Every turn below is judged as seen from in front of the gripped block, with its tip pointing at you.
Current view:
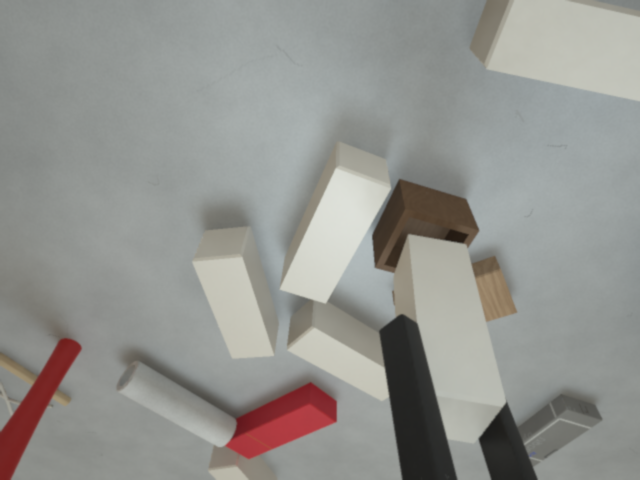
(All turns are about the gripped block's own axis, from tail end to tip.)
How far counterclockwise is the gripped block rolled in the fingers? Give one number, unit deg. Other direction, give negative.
-31
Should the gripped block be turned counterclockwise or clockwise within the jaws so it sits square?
counterclockwise
